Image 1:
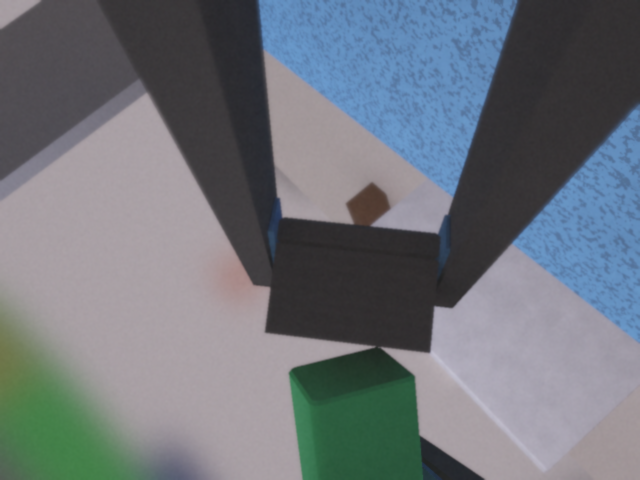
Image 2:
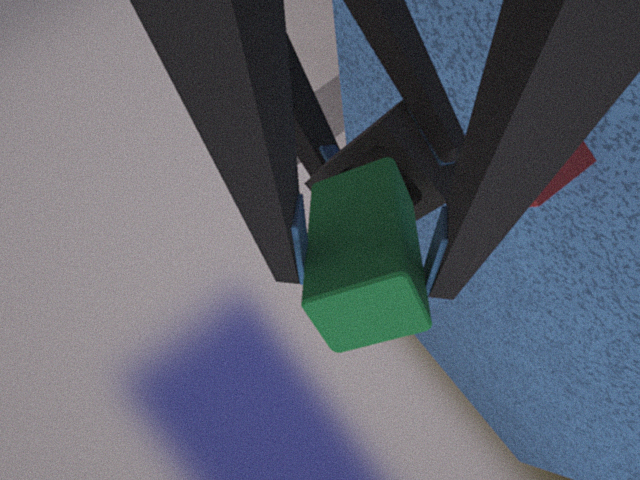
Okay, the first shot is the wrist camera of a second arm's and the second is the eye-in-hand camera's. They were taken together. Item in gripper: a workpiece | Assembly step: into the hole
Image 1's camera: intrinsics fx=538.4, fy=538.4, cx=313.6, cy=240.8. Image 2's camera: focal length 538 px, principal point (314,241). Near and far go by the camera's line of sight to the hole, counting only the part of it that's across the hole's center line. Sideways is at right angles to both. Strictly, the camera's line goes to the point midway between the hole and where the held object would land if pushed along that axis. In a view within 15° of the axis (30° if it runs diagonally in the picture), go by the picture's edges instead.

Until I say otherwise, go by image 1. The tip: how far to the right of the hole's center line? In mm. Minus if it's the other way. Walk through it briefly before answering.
Tip at (349,371), hole at (346,340)
Gap along the axis ≈ 6.6 mm
Pushed straight in, it lands at (352,341)
Its miss has a component of 5.9 px to the right
Scale that way ≈ 4.53 px/mm
Offset = 5.9 / 4.53 = 1.3 mm
Answer: 1.3

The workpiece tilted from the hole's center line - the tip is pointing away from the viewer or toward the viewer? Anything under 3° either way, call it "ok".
toward

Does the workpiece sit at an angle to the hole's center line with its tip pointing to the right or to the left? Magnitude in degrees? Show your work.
Tip at (349,371)
20 mm back along its center line: (357,452)
If it were straight, that would be at (339,466)
The difference has a component of 17.8 px to the right
At about 4.58 px/mm, that's 17.8 / 4.58 = 3.9 mm
Its rear end leans asin(3.9 / 20) = 11° that way, so its tip points to the left
Answer: left, 11°

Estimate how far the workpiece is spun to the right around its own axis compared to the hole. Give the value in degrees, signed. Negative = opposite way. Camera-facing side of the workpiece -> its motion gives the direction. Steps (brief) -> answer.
Across its tip, its midline runs from (300,384) to (395,359)
Matched to the hole, that would run from (298,375) to (400,367)
So it's rolled about 22° to the right
Answer: 22

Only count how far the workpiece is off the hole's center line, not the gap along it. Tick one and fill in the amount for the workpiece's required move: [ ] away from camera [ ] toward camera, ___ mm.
Away from camera, 1.6 mm

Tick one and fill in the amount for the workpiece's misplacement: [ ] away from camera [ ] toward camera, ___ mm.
Toward camera, 1.6 mm

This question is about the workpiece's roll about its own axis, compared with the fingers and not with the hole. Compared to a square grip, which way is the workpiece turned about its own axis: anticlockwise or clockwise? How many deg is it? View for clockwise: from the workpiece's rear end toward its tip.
anticlockwise, 25°

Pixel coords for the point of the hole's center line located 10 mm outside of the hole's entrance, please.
(341,385)

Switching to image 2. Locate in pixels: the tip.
(362,196)

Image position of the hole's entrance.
(371,192)

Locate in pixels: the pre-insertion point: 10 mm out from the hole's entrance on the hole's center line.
(358,208)

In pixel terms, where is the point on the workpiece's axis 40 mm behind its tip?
(366,302)

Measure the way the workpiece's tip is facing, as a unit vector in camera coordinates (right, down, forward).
[0.05, -0.64, 0.77]

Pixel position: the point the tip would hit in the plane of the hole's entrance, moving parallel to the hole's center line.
(371,185)
